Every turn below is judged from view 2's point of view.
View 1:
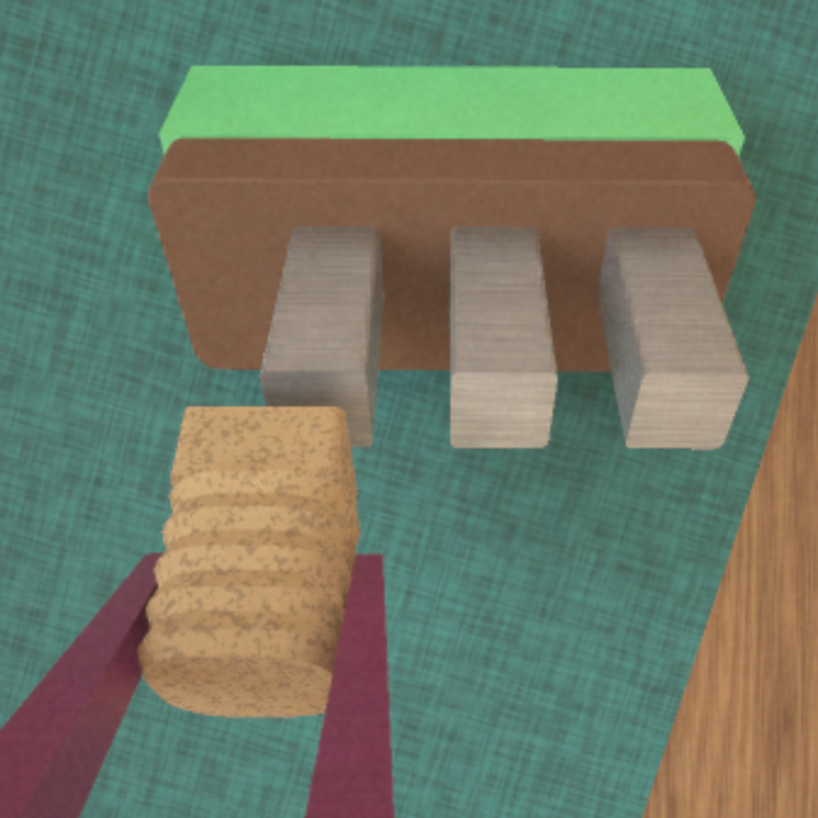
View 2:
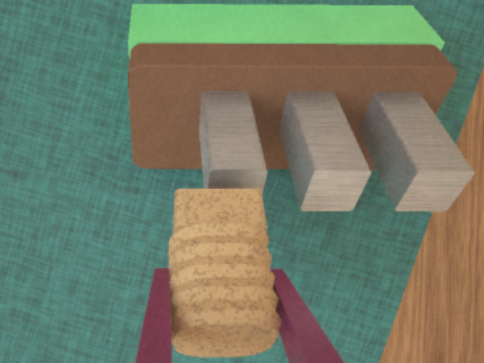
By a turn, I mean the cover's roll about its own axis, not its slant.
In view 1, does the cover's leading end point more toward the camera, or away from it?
Away
